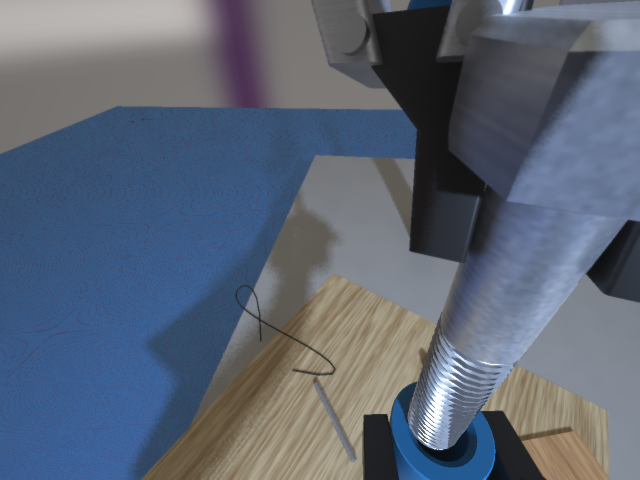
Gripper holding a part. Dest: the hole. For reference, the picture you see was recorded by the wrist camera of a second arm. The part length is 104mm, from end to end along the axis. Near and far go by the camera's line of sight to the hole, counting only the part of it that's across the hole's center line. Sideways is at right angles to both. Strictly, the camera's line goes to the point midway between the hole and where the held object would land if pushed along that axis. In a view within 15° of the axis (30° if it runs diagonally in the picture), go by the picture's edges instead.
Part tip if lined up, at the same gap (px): (441, 426)
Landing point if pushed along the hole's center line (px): (431, 422)
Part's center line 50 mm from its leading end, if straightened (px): (471, 320)
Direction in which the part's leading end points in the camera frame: [0.06, 0.76, 0.64]
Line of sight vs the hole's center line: 26°
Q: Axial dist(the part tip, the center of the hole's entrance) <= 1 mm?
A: Yes
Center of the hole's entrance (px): (440, 427)
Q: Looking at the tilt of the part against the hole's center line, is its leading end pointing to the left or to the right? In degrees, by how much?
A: Left, 2°
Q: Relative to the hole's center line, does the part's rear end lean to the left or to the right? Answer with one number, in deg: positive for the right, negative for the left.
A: 2
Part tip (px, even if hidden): (432, 421)
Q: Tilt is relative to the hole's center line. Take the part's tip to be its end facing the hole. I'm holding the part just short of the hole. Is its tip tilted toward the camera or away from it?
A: Away from the camera.
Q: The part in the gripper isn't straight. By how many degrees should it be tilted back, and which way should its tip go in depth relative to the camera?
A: 4°, tip toward the camera
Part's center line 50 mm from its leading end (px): (476, 336)
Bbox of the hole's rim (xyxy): [412, 399, 469, 459]
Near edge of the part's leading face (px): (423, 442)
